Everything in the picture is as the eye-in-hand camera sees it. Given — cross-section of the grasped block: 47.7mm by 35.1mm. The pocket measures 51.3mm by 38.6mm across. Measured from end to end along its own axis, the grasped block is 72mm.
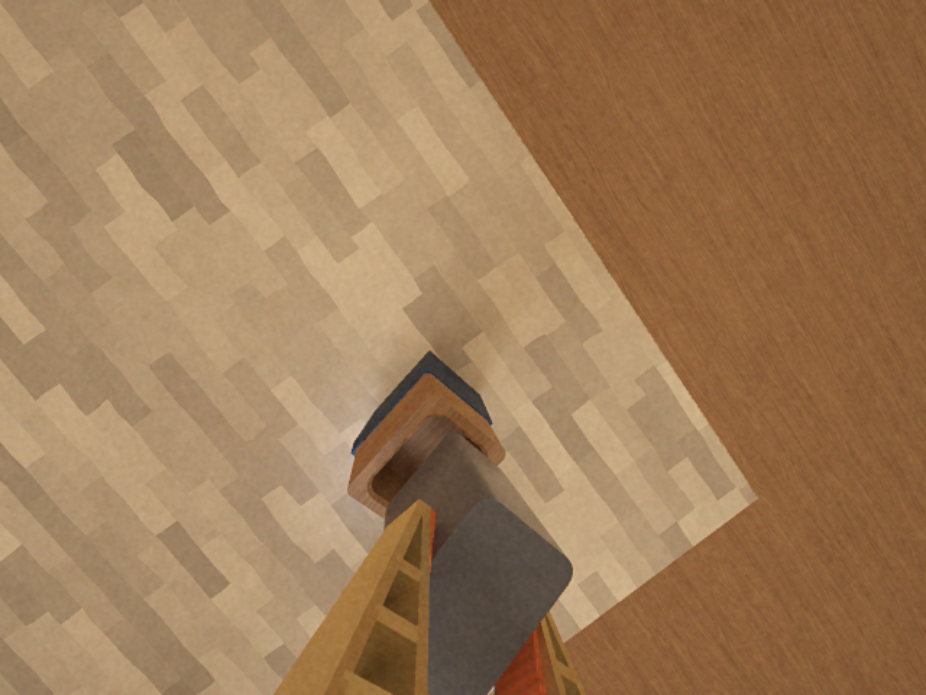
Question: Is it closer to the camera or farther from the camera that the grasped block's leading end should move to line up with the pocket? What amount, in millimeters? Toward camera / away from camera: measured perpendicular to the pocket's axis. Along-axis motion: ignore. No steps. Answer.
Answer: Farther, 1 mm

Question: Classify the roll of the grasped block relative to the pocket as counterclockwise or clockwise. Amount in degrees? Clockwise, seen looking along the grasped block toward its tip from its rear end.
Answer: 0 degrees

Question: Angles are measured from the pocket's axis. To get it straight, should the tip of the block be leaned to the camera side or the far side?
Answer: Lean it 10° to the camera side.

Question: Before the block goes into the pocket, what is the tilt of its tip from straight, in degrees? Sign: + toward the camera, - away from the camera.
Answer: -10°
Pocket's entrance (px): (428, 472)
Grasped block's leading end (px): (446, 493)
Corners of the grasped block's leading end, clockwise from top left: (451, 427), (508, 475), (440, 560), (380, 513)
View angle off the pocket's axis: 30 degrees
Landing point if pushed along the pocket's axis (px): (440, 467)
